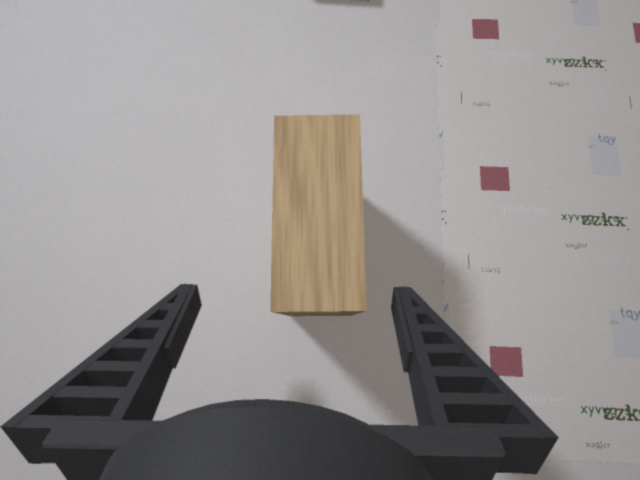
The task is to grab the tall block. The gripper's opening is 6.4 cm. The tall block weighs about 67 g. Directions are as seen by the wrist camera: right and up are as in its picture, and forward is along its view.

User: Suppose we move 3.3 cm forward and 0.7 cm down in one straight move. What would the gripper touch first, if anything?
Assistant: Nothing

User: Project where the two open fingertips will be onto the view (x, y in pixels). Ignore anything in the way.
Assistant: (225, 300) and (378, 302)

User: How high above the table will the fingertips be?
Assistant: 1.4 cm

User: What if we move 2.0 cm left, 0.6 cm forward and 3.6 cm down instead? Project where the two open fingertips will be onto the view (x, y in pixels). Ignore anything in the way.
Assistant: (147, 394) and (329, 397)

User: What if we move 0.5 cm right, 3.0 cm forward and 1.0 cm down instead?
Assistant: (235, 307) and (390, 309)

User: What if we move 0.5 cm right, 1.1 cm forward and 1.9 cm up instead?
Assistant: (221, 238) and (398, 240)

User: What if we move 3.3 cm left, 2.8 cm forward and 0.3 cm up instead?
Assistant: (140, 277) and (297, 279)
